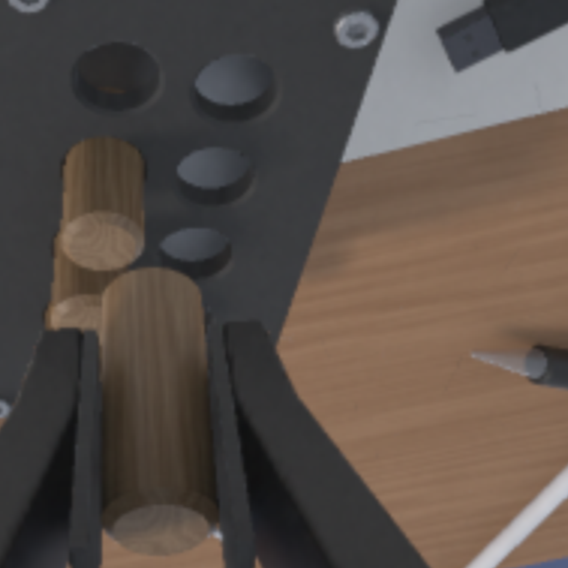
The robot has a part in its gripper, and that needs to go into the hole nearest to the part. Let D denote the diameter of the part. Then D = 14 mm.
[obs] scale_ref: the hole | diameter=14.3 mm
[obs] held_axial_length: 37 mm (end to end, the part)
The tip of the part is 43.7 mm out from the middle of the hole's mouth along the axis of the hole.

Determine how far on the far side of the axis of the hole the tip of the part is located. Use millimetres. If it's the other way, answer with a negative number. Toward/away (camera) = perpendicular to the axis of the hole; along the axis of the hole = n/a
5.1
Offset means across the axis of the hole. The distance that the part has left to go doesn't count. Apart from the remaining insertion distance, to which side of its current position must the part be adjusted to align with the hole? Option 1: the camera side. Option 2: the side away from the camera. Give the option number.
1
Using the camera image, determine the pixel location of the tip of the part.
(151, 294)
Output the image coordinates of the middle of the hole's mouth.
(117, 80)
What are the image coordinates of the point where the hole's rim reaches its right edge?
(160, 79)
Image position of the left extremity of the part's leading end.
(111, 295)
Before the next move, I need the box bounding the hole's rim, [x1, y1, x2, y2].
[75, 45, 160, 113]
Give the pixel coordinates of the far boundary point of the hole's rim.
(118, 113)
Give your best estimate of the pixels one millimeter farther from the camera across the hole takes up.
4.8
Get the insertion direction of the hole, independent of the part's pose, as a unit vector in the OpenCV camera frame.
[-0.01, -0.67, 0.74]
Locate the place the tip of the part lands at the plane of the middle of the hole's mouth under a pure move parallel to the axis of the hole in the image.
(145, 103)
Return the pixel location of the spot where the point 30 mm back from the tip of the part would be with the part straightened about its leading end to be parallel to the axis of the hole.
(156, 481)
